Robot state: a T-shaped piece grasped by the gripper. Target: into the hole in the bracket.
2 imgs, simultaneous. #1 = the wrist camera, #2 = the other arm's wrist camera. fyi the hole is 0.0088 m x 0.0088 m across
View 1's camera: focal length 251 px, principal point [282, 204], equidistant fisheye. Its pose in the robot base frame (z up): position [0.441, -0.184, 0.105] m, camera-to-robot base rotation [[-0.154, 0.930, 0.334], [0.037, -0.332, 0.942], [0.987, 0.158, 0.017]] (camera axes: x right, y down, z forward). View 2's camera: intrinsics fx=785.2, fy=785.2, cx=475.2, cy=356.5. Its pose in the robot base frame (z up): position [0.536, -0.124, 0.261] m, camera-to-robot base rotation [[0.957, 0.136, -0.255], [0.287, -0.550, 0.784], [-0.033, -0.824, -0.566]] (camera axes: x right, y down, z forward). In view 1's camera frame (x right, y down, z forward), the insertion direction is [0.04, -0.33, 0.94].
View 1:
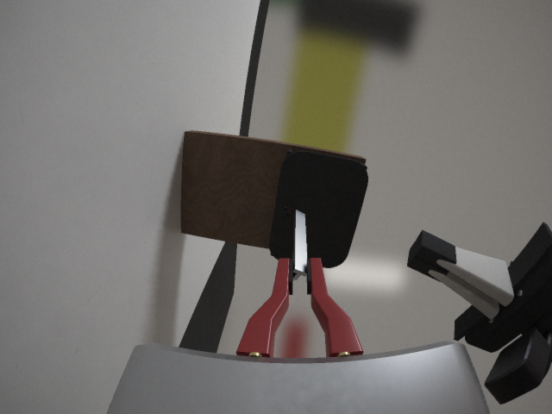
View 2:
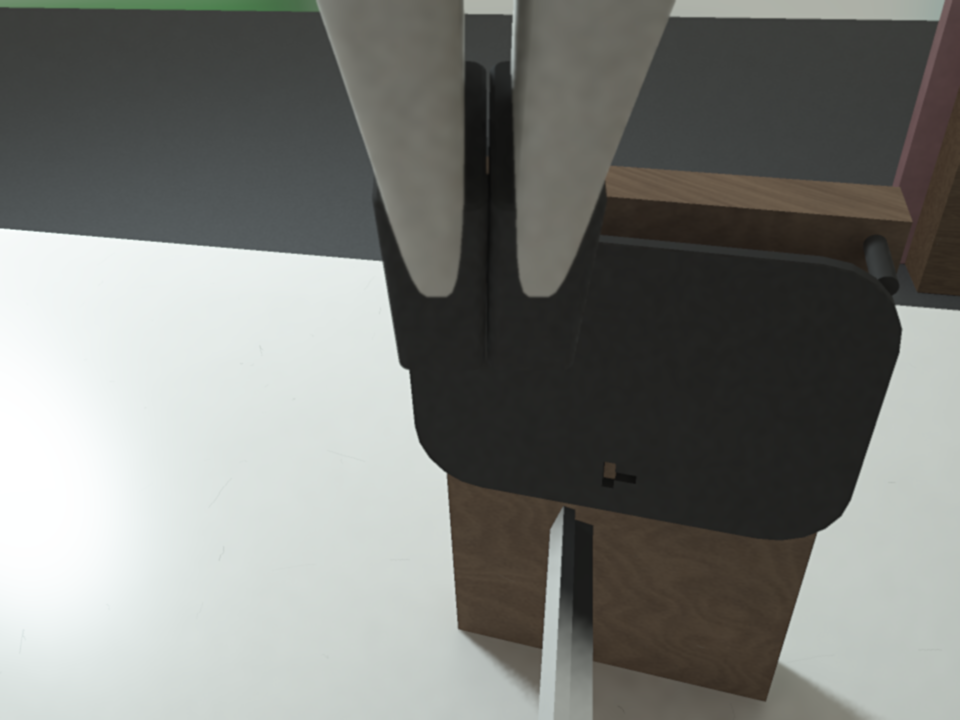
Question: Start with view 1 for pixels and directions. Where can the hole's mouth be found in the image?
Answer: [288, 211]
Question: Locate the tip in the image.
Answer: [297, 215]
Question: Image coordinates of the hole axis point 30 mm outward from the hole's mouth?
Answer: [288, 224]
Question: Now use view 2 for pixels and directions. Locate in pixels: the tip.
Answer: [574, 523]
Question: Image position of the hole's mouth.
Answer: [619, 477]
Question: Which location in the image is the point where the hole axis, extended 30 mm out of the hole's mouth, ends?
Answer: [600, 563]
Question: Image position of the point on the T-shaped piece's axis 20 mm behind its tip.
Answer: [571, 590]
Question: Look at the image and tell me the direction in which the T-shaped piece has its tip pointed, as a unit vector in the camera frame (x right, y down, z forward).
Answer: [0.13, -0.55, 0.82]
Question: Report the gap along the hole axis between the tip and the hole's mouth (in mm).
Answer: 25
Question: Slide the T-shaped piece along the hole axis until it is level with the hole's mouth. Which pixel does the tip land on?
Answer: [592, 453]
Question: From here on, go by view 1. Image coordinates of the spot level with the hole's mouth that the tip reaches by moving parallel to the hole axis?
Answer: [297, 205]
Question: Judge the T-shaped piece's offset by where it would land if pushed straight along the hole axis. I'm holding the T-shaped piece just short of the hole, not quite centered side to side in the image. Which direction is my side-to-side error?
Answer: Rightward.
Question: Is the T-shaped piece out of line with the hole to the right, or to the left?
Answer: right
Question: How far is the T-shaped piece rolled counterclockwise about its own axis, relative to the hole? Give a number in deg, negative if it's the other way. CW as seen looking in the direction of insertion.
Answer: -20
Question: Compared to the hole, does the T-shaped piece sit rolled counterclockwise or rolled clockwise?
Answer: clockwise
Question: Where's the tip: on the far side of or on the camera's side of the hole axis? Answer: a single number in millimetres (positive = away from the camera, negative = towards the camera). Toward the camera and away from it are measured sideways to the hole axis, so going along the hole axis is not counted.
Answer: -6
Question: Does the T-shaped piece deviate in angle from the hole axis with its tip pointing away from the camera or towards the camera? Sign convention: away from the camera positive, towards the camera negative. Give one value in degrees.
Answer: -9
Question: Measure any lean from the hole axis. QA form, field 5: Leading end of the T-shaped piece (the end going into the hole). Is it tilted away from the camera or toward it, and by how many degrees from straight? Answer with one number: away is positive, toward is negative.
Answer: -9°
